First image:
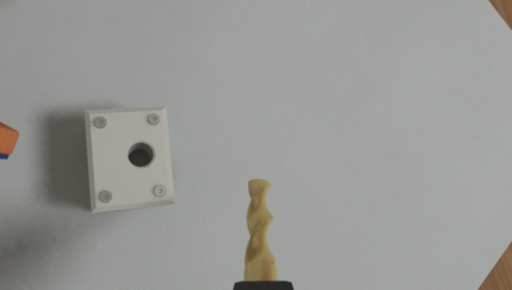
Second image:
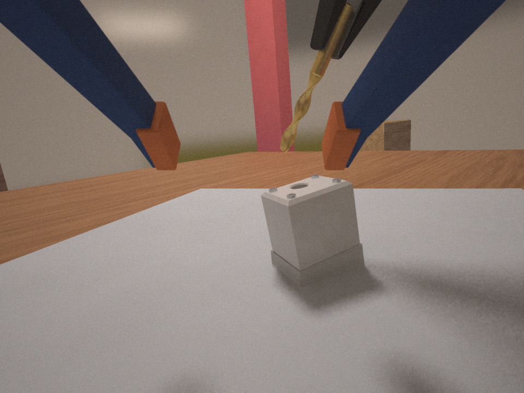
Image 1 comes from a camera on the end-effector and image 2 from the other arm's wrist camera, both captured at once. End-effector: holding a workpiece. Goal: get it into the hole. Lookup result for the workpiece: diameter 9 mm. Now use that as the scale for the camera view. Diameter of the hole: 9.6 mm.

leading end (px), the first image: [260, 183]
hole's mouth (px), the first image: [140, 154]
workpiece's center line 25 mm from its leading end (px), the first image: [260, 219]
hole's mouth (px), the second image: [299, 185]
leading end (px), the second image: [283, 150]
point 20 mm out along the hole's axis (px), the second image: [292, 149]
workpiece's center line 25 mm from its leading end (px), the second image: [298, 115]
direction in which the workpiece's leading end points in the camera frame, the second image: [-0.38, 0.87, 0.32]
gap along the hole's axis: 14.5 mm
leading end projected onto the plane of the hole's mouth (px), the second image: [286, 171]
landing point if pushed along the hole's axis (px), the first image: [249, 185]
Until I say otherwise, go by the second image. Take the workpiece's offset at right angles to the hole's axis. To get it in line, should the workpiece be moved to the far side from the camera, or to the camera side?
To the camera side, 44.5 mm.
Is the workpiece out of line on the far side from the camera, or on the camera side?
On the far side from the camera, 44.5 mm.
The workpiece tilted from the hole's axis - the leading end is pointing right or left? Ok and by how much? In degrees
34° left
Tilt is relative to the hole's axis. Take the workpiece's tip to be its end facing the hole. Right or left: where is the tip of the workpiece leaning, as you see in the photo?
left
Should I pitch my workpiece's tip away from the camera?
No.
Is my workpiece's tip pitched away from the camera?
Yes.
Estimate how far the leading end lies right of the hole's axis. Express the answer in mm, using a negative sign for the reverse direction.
-5.8
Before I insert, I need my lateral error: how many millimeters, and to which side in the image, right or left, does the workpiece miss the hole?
5.8 mm, left
